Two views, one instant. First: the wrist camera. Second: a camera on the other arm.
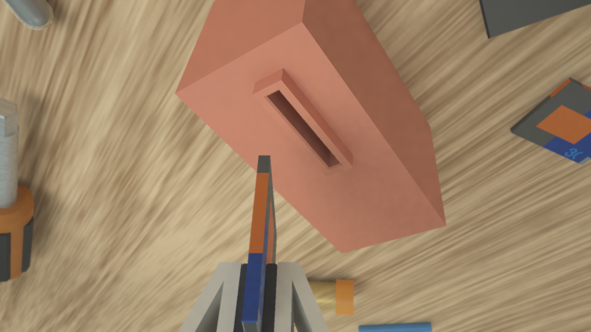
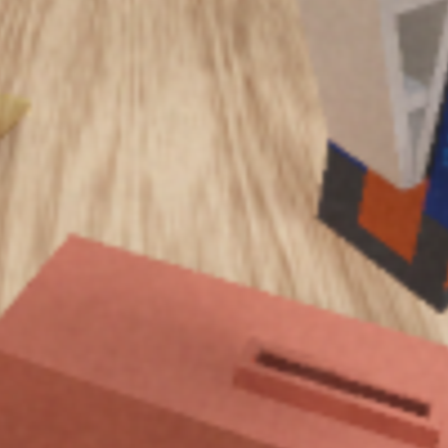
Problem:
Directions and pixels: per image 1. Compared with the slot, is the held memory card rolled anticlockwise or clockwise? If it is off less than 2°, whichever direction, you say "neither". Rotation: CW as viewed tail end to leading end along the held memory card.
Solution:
clockwise
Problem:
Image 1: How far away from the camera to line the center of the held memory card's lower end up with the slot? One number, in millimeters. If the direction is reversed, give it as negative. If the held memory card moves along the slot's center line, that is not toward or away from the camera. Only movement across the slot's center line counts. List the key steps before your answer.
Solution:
Image 1: leading end at [268, 198], slot at [305, 133]
Image 2: leading end at [379, 262], slot at [340, 381]
Let g be the gap along the axis, d the offset away from image 1's camera, and s the offset to the right in image 1
s ≈ -5.9 mm
In image 1 it looks 13.7 mm out along the axis: 0.69 g + 0.72 d + 0.03 s = 13.7
In image 2 it looks 2.4 mm across the axis (right is positive): -0.69 d - 0.72 s = 2.4
Solving: g = 17.3 mm, d = 2.7 mm
Answer: -2.7
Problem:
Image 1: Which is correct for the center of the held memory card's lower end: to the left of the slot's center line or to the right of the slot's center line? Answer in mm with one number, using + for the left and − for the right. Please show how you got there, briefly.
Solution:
Leading end at [268, 198], slot at [305, 133]
Gap along the axis ≈ 17.2 mm
Pushed straight in, it lands at [278, 138]
Its miss has a component of 26.5 px to the left
Scale that way ≈ 4.5 px/mm
Offset = 26.5 / 4.5 = 5.9 mm
Answer: 5.9
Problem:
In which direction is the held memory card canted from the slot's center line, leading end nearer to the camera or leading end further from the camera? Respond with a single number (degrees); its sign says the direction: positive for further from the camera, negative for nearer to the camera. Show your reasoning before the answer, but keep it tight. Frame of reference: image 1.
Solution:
If it were straight, the held memory card would be seen about 53° from end-on
It's seen about 49° from end-on
Its tail end leans 53 - 49 = 4° nearer to the camera, so its leading end points further from the camera
Answer: 4
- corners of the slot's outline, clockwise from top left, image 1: [266, 97], [278, 91], [340, 164], [329, 168]
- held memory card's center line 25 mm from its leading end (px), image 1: [260, 316]
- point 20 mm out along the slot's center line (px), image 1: [298, 205]
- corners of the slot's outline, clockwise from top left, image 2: [259, 348], [430, 402], [427, 416], [253, 360]
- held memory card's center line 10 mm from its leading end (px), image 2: [390, 205]
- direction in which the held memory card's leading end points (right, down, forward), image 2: [-0.02, 0.87, 0.49]
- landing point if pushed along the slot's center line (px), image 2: [361, 359]
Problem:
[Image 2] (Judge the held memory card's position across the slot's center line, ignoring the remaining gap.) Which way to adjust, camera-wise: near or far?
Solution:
Near.
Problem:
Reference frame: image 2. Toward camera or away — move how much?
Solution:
6.0 mm toward the camera.
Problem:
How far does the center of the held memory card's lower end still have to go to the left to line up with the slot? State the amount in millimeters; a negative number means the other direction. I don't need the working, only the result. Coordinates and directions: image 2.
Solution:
2.4
